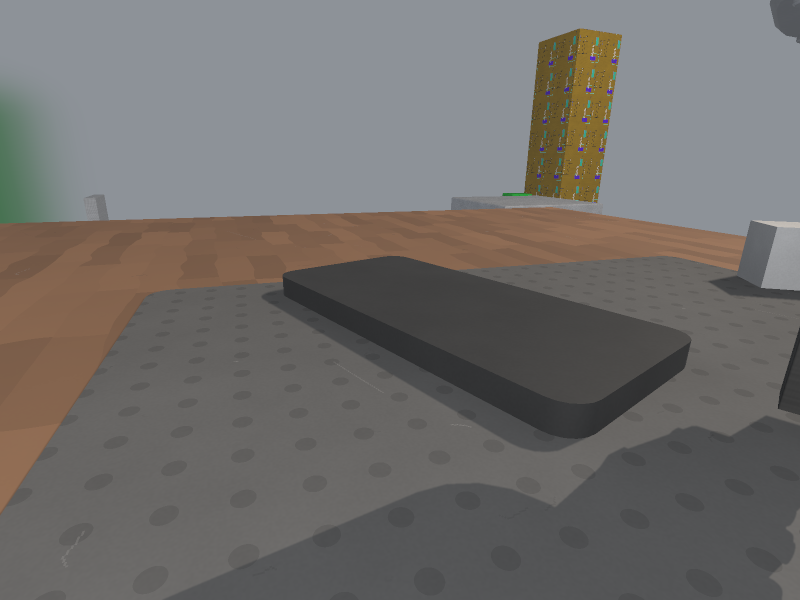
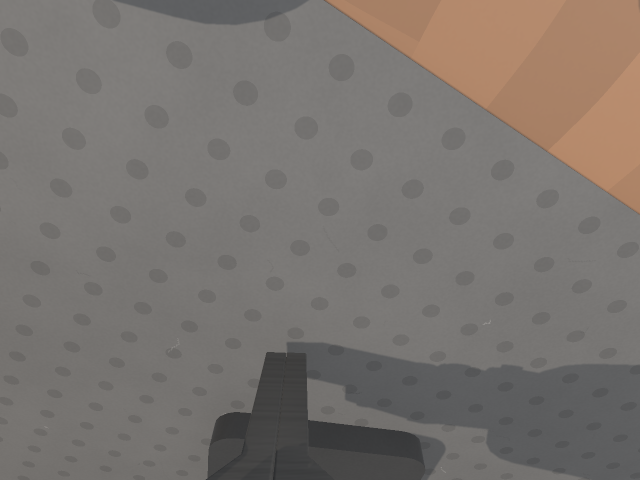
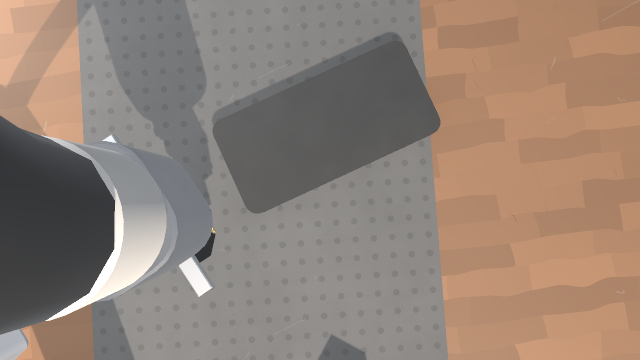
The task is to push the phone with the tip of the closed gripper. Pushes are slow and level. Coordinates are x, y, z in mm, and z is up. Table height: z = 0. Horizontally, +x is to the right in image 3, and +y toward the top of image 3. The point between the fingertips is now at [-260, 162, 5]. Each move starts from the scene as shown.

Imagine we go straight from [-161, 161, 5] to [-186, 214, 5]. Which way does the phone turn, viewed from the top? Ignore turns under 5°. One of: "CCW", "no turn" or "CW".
CW

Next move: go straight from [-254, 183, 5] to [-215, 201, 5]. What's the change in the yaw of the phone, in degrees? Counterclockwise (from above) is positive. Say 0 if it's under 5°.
0

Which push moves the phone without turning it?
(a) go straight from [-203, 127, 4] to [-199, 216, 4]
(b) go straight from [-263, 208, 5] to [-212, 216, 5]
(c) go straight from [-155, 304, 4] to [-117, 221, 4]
(b)
